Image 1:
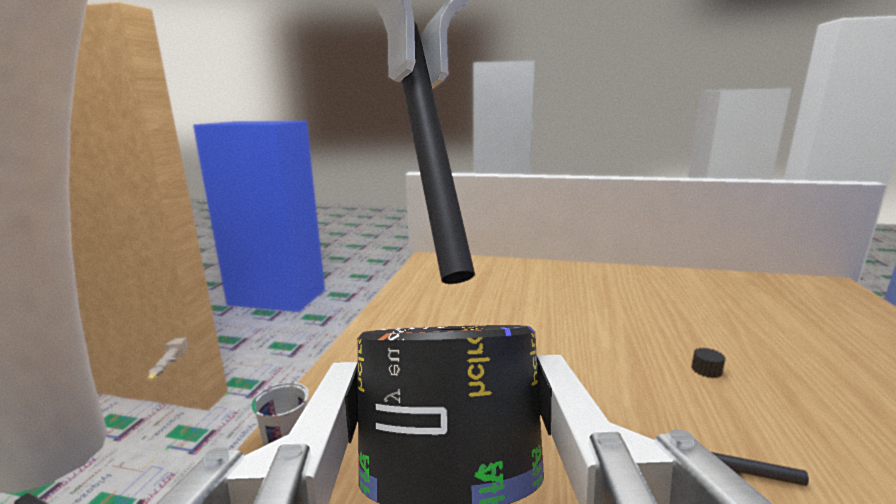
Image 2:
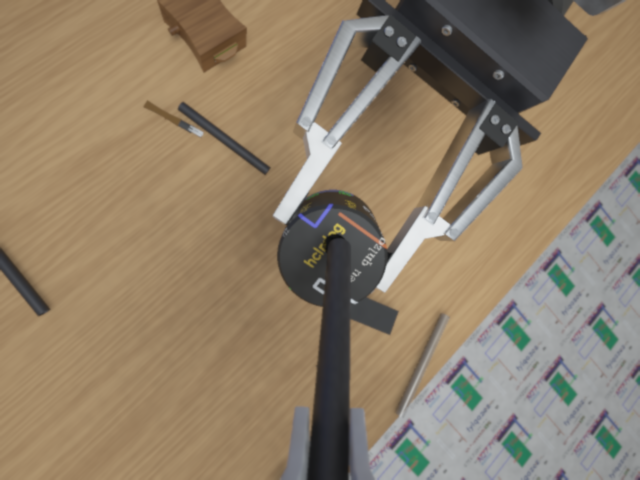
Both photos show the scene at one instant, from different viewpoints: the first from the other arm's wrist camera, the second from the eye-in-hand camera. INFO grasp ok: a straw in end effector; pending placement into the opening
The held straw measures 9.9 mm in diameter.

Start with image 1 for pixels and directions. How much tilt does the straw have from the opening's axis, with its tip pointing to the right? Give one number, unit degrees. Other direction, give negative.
9
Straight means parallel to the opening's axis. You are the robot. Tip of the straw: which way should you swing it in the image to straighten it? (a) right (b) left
b
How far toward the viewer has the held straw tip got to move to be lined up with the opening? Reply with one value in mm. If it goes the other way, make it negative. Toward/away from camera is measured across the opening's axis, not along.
-4.1
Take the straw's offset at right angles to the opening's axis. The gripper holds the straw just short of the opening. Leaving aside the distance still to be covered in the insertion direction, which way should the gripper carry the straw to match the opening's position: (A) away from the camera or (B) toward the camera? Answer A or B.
A
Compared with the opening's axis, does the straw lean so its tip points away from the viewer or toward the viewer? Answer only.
Toward
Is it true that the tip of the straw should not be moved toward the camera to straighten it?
Yes
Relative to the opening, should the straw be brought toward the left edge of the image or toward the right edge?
It should be brought toward the left edge.
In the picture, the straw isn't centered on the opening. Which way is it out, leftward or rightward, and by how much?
Rightward, 0.7 mm
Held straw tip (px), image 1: [458, 277]
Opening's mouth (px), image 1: [457, 329]
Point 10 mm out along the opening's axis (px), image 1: [456, 294]
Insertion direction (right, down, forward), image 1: [0.04, 0.99, -0.13]
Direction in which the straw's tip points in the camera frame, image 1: [0.19, 0.90, -0.40]
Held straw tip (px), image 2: [339, 247]
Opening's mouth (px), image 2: [334, 245]
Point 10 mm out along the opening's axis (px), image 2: [334, 252]
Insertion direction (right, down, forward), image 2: [0.04, -0.31, 0.95]
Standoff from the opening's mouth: 14.6 mm
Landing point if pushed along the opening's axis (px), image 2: [339, 237]
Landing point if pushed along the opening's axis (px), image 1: [460, 329]
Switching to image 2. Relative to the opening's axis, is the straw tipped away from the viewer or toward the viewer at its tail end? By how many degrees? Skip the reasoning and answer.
Away, 18°
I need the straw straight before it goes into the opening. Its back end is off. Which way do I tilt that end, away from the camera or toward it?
Toward the camera.
